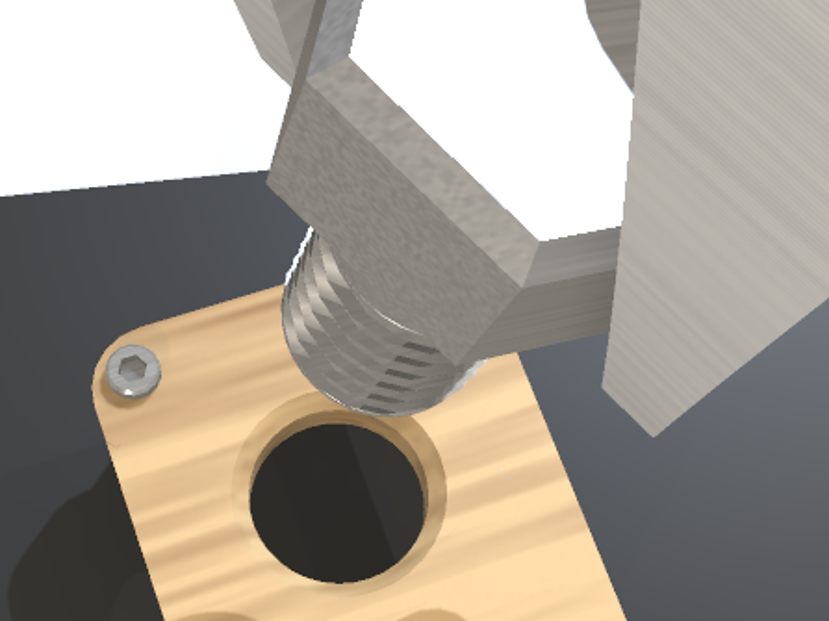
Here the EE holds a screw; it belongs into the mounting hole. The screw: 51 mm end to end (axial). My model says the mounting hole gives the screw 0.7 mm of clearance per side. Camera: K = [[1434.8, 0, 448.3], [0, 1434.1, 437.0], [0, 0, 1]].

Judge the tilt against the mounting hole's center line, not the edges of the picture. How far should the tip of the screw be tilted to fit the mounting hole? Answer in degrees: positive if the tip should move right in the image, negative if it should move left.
+10.2°
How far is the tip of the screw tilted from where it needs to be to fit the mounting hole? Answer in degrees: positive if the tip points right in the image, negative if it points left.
-10.2°
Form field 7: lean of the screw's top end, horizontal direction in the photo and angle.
Right, 10.2°
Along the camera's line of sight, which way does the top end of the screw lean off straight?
Away from the camera
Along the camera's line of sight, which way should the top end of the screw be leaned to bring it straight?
Toward the camera
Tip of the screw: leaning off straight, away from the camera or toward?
Toward
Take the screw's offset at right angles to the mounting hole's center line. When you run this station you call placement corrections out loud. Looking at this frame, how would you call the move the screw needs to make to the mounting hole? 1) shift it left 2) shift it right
1
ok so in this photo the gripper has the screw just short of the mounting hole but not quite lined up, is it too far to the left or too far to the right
too far to the right
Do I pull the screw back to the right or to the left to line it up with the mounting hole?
left
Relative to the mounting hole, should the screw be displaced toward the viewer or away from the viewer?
Toward the viewer
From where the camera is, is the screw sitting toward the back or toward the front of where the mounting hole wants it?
back
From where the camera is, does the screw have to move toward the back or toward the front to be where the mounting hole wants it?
front
